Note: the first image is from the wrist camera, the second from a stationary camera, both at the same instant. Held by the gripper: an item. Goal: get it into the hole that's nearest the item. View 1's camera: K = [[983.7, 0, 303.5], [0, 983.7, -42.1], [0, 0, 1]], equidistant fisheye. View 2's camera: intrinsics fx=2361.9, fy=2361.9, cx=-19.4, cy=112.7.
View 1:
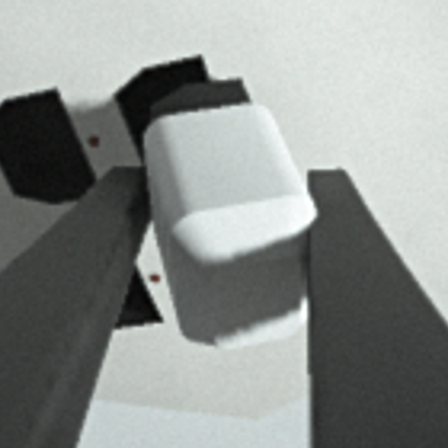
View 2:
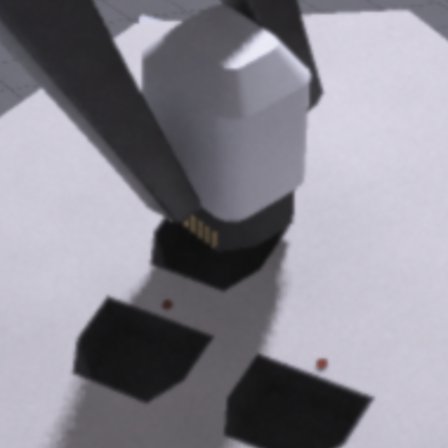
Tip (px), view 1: (197, 136)
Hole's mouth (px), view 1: (175, 123)
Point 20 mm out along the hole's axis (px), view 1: (160, 196)
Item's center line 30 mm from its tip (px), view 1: (241, 262)
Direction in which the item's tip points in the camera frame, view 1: [-0.28, -0.42, 0.86]
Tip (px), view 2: (221, 212)
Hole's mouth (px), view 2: (211, 243)
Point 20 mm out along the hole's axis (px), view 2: (183, 170)
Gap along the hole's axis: 4 mm
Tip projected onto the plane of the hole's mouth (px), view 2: (227, 227)
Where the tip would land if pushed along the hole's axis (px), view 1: (200, 122)
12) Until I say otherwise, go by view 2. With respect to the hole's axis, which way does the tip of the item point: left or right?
Left
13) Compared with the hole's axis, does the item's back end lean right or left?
Right
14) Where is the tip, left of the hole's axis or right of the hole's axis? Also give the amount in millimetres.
Right, 4 mm
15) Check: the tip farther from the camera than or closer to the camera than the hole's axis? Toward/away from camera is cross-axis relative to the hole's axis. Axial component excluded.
Farther
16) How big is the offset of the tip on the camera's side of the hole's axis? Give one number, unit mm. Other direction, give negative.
-2
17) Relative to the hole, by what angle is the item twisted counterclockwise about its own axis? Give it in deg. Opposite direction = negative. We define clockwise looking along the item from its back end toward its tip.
-15
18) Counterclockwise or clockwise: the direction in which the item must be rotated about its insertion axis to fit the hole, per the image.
counterclockwise
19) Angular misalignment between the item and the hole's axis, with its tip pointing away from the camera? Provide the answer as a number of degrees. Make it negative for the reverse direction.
-5
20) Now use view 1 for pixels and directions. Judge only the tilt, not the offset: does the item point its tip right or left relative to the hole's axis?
Left
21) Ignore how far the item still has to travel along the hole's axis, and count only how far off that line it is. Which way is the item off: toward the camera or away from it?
Toward the camera, 1 mm.
